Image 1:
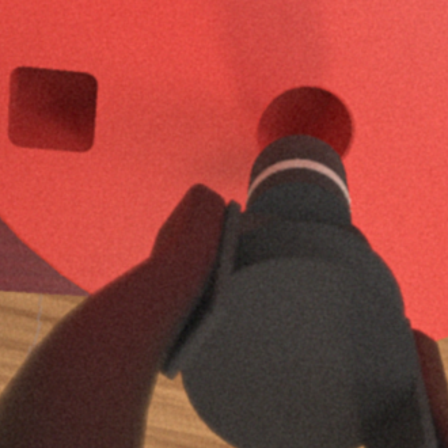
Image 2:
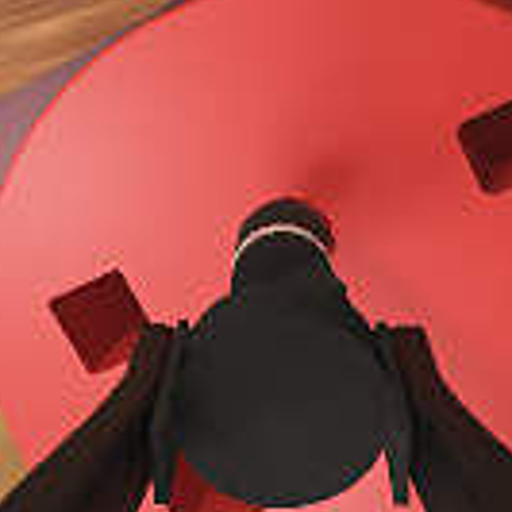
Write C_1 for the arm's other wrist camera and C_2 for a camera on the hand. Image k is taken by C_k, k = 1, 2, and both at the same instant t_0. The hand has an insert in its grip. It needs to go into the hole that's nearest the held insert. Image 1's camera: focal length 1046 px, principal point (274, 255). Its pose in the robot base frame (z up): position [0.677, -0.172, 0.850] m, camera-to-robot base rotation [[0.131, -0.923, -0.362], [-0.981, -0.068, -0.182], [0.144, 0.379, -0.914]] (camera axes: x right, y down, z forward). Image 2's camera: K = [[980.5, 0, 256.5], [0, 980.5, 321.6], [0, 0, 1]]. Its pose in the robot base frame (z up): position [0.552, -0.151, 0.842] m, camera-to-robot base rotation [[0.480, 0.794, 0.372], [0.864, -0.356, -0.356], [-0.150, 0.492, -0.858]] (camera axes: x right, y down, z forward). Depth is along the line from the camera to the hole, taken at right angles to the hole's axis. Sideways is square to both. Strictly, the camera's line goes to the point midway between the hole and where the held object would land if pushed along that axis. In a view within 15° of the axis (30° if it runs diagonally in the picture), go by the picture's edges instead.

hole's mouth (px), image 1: (305, 133)
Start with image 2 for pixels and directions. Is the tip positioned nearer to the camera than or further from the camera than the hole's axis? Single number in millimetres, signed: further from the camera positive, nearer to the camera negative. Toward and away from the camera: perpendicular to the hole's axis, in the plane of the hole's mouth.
-4.9
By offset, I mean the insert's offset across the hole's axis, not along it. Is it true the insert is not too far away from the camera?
Yes
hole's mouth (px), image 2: (289, 242)
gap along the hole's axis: 15.4 mm
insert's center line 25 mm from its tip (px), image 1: (297, 228)
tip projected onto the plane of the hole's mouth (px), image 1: (287, 149)
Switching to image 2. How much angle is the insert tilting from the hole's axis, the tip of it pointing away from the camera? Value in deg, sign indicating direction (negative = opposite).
5
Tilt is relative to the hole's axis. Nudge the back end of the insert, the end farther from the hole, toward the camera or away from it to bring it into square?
Away from it
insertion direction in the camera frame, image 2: [0.20, -0.40, 0.89]
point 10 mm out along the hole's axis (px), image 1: (313, 152)
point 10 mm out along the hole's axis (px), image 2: (281, 257)
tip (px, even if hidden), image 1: (298, 180)
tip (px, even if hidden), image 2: (281, 244)
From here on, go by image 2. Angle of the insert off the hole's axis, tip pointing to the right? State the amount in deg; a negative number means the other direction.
-9
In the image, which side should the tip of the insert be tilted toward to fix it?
Right
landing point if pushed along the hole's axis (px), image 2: (294, 221)
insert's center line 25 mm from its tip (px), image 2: (281, 288)
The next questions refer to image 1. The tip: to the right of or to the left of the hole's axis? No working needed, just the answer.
left
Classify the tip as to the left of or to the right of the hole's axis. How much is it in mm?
4.7 mm left
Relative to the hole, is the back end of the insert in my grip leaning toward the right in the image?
No
